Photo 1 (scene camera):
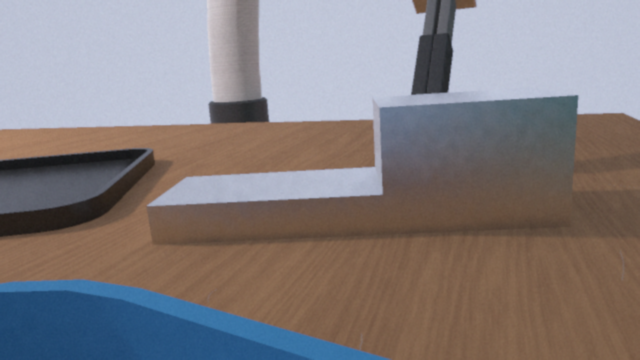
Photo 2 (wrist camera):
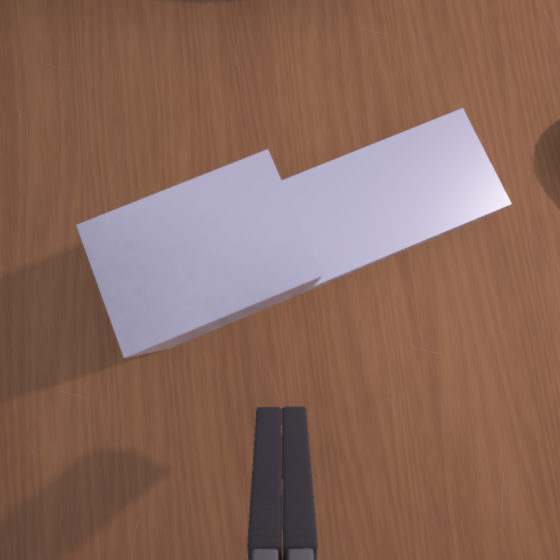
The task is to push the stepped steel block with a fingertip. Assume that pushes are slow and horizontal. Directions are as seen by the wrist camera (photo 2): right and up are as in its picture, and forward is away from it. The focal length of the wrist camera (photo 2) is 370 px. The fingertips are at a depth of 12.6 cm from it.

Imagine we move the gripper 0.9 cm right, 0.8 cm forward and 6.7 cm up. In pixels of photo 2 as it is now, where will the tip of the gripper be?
(306, 231)

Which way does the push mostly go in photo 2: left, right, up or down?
up

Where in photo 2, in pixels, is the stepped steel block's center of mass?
(269, 241)

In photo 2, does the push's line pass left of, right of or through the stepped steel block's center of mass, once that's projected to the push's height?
Right of it

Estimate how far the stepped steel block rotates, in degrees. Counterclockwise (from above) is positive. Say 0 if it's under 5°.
15

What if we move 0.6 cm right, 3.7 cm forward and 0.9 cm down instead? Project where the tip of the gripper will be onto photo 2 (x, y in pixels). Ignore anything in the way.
(295, 412)
